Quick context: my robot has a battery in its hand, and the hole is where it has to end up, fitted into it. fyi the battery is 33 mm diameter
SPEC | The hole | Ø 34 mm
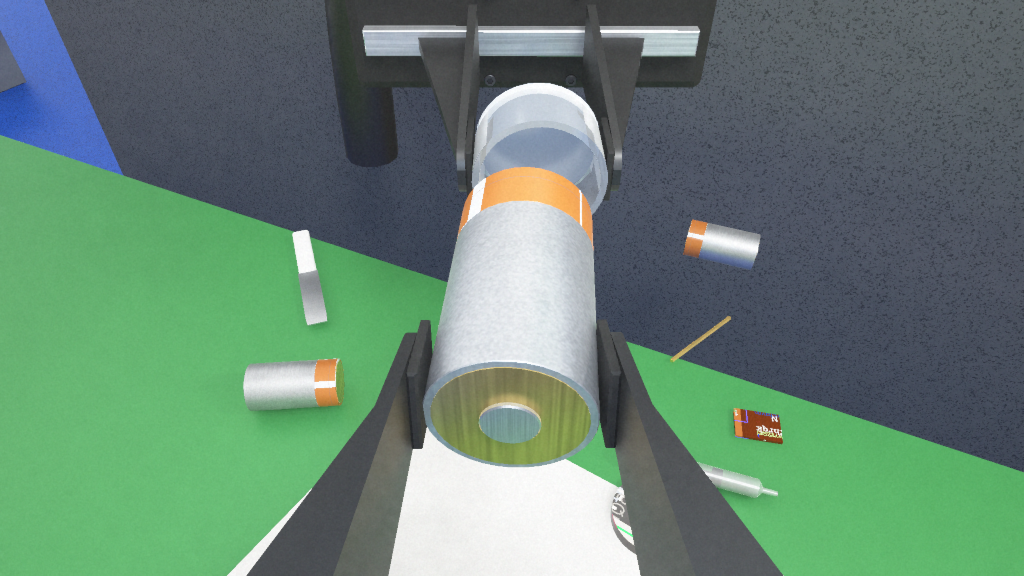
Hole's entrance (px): (539, 182)
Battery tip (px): (527, 222)
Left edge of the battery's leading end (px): (463, 222)
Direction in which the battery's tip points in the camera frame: [0.06, -0.68, 0.73]
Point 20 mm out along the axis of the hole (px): (542, 225)
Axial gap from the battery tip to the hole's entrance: 19.9 mm
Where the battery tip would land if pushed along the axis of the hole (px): (525, 179)
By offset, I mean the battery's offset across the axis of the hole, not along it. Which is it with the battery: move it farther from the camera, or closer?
Move it farther from the camera, 1.3 mm.
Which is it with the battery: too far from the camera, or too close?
Too close to the camera, 1.3 mm.
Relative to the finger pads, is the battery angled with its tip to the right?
Yes
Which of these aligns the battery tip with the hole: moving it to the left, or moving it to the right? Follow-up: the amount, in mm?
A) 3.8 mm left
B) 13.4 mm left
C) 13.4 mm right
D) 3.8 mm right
D
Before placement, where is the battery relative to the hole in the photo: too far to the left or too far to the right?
It's too far to the left.
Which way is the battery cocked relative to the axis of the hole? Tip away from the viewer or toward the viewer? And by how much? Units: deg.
0°
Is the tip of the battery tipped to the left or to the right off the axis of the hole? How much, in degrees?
4° right
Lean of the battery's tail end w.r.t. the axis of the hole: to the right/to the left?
Left
